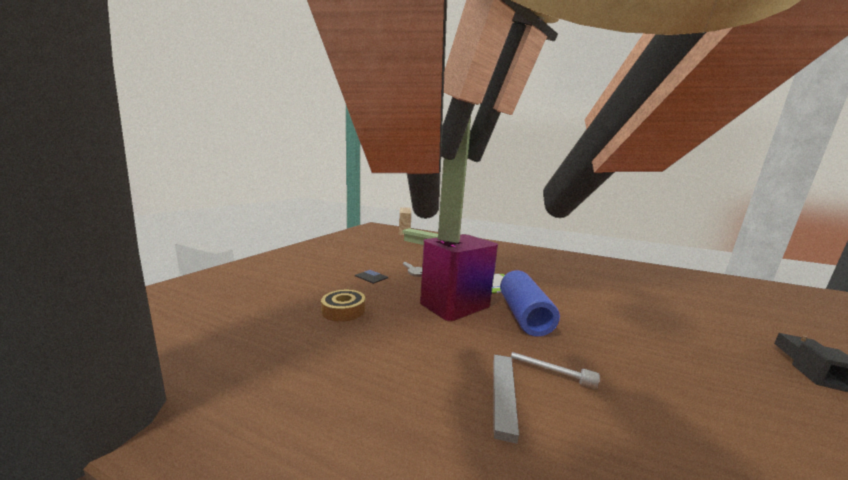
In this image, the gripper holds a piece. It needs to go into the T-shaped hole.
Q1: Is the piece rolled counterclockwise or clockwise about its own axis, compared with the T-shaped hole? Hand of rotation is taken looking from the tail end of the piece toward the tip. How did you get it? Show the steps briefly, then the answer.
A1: Across its tip, its midline runs from x=442, y=238 to x=460, y=241
Matched to the T-shaped hole, that would run from x=444, y=237 to x=457, y=241
So it's rolled about 27° counterclockwise
=> counterclockwise
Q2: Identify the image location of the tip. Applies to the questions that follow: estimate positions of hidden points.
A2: x=451, y=239
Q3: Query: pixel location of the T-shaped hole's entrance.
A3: x=450, y=243
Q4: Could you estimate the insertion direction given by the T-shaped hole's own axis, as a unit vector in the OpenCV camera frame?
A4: [-0.06, 0.96, 0.27]
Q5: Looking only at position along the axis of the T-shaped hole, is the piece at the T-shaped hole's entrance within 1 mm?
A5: yes
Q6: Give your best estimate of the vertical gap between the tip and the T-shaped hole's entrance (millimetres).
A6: 0.6
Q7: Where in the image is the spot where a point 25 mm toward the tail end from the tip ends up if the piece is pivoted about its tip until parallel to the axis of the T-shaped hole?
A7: x=453, y=213
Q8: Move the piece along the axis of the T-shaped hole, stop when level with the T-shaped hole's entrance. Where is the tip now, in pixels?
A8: x=451, y=240
